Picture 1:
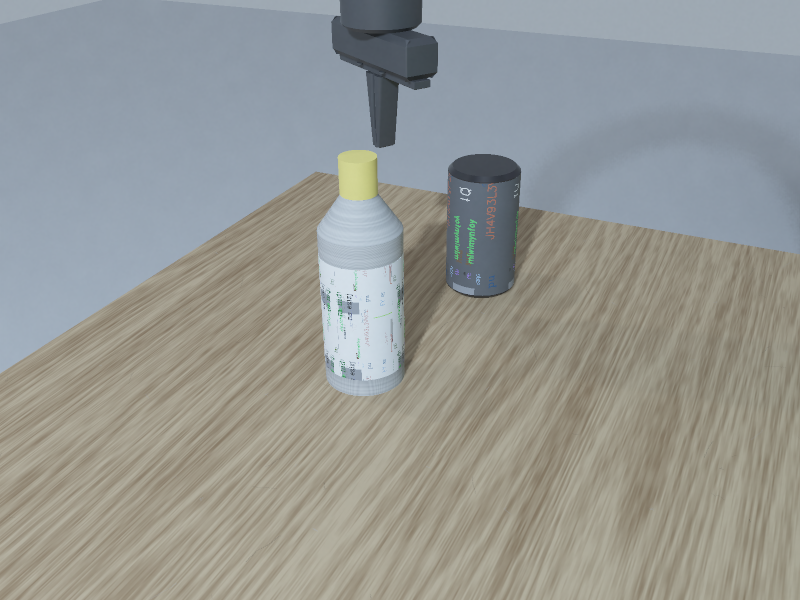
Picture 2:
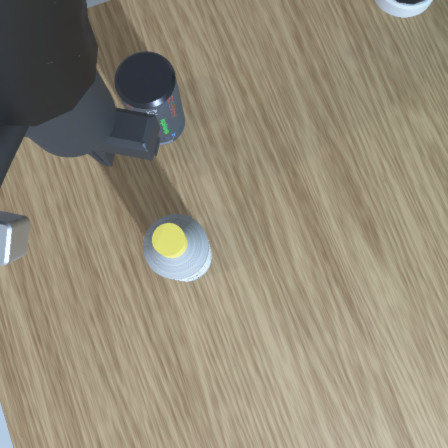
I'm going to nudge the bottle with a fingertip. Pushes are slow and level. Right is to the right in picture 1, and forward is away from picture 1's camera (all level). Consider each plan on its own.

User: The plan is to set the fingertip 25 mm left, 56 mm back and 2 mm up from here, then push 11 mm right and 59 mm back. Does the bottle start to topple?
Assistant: Yes.

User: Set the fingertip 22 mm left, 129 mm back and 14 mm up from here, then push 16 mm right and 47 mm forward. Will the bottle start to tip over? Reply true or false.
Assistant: true

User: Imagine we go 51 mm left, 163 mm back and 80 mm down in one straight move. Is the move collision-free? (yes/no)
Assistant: no

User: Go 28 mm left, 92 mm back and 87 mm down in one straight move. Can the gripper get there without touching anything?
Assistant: No.
